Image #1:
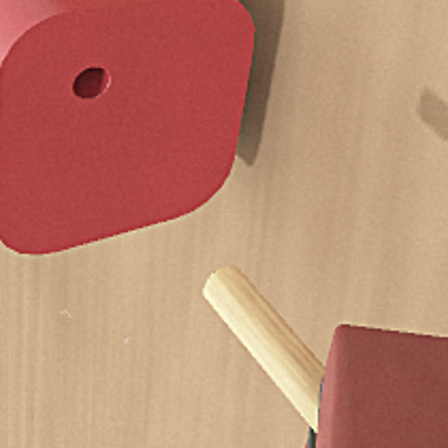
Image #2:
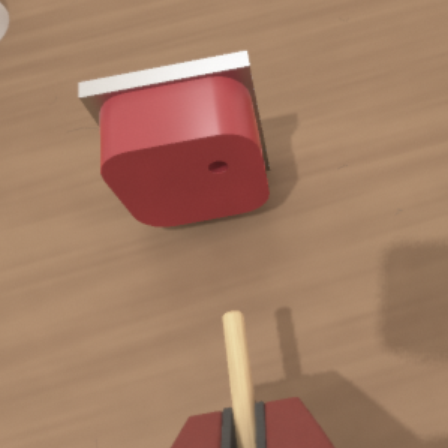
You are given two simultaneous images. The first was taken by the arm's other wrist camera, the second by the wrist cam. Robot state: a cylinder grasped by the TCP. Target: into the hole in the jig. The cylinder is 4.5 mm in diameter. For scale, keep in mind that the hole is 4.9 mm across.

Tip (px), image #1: (219, 279)
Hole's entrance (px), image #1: (91, 83)
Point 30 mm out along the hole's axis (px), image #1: (206, 212)
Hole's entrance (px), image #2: (218, 167)
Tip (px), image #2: (232, 313)
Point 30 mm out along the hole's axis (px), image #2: (232, 276)
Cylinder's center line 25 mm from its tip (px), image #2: (248, 437)
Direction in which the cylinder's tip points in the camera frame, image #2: [-0.16, -0.91, 0.37]
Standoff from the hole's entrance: 40.0 mm
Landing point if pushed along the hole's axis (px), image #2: (212, 158)
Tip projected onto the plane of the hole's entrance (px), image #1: (61, 91)
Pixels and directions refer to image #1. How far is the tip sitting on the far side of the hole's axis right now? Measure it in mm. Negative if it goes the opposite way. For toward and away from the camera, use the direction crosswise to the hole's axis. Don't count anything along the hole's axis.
-1.9
